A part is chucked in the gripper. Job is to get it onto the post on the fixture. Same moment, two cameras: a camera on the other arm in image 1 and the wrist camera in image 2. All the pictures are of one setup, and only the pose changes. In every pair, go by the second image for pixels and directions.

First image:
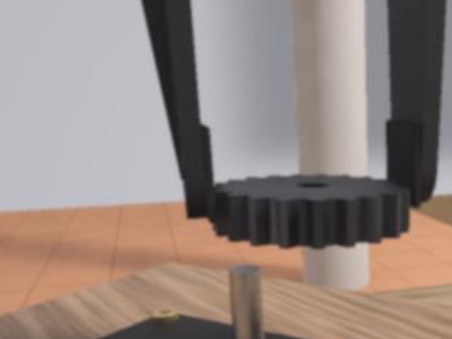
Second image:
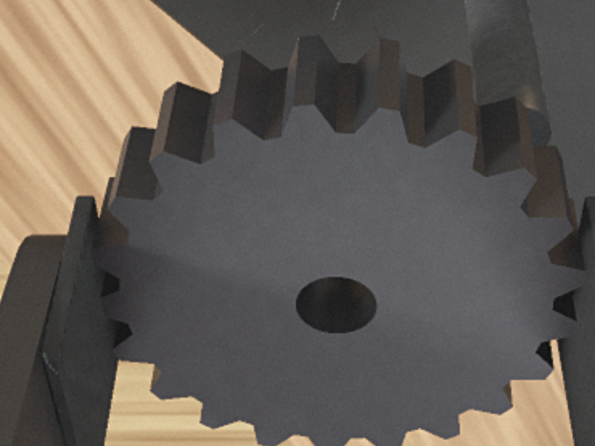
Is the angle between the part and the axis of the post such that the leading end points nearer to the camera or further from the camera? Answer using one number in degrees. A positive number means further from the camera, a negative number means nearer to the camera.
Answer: 0

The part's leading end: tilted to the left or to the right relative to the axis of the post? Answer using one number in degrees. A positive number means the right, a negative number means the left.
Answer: 1
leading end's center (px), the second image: (339, 234)
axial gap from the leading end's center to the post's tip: 6.3 mm

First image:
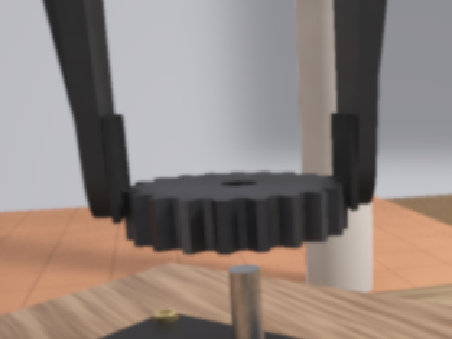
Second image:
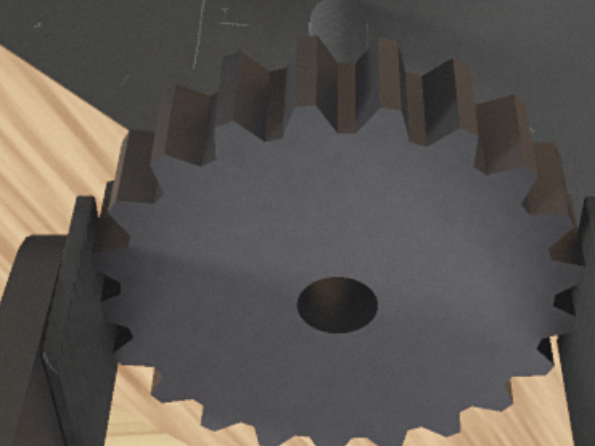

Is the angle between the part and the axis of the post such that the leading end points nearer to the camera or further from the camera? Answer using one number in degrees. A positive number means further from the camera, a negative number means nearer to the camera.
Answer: 0

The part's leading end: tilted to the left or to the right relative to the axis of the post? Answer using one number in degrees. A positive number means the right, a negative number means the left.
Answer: 0
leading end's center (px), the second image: (337, 234)
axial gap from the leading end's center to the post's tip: 8.4 mm

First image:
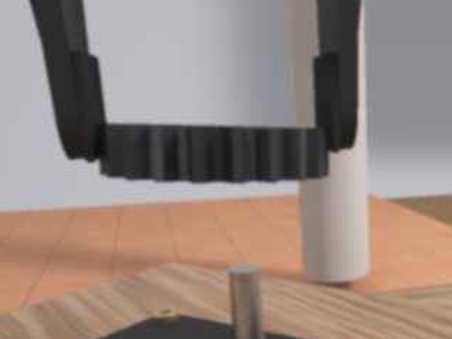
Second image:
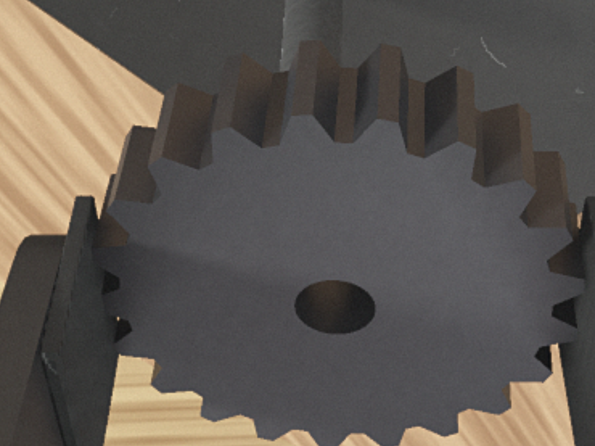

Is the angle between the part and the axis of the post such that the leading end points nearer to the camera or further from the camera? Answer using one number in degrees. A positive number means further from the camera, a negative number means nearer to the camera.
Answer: -2

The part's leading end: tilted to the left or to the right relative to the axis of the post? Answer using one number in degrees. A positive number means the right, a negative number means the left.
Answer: 2
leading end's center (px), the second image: (340, 233)
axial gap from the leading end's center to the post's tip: 19.7 mm

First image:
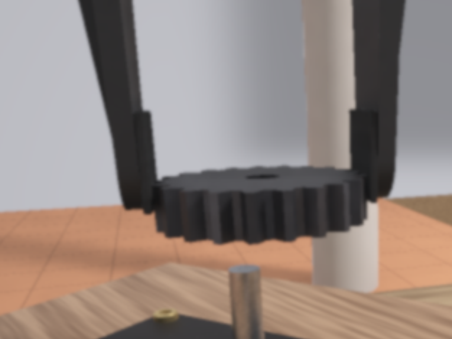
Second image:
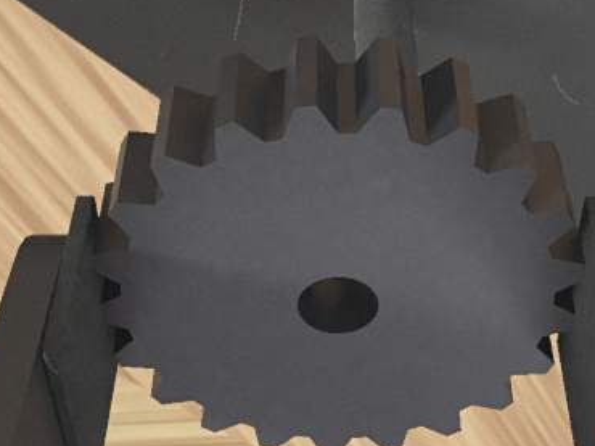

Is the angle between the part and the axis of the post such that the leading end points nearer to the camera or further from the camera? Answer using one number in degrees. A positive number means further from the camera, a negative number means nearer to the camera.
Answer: 0

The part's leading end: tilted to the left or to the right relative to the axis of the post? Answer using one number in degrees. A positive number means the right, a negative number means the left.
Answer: -1
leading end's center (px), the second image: (337, 234)
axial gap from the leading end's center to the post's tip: 9.1 mm
